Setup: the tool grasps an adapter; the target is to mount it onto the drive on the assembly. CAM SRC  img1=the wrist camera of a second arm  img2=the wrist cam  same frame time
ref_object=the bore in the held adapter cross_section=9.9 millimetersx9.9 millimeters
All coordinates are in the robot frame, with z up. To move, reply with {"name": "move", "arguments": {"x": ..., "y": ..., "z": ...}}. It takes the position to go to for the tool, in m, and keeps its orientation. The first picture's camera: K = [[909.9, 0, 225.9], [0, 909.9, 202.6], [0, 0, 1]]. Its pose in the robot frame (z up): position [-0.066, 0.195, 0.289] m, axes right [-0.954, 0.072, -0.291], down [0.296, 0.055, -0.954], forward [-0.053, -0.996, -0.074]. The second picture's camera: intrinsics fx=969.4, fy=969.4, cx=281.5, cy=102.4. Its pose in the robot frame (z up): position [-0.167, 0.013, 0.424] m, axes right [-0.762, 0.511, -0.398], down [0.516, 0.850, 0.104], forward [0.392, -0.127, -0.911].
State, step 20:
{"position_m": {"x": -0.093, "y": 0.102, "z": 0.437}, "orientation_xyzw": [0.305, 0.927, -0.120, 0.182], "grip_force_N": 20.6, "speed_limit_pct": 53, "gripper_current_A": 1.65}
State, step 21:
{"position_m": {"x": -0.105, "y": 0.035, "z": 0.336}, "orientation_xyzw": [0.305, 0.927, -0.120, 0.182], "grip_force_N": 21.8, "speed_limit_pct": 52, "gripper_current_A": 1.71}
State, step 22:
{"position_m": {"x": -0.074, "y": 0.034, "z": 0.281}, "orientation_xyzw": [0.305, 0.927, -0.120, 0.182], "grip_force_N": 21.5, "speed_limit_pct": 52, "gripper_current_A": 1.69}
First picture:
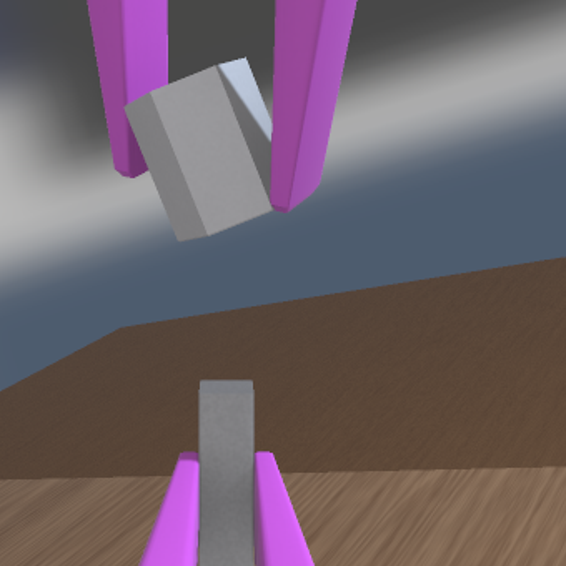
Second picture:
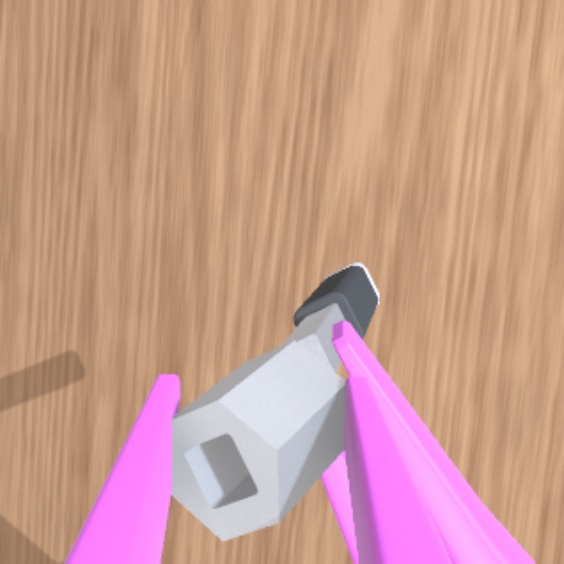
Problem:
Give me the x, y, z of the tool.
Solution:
{"x": -0.074, "y": 0.034, "z": 0.281}
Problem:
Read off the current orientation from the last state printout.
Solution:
[0.305, 0.927, -0.120, 0.182]
